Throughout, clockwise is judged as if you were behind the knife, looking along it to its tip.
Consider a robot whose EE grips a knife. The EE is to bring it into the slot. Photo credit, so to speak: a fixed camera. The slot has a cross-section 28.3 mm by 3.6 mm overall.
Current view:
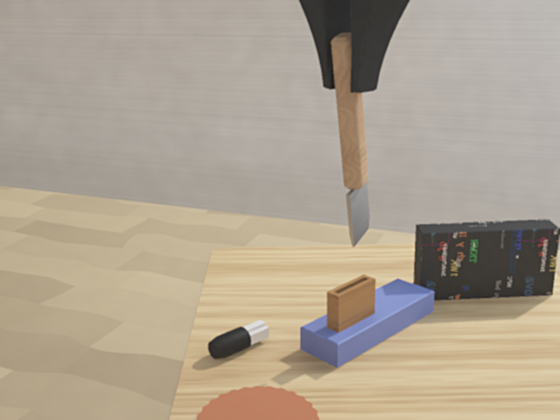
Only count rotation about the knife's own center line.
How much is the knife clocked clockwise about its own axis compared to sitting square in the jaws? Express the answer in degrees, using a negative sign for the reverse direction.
-19
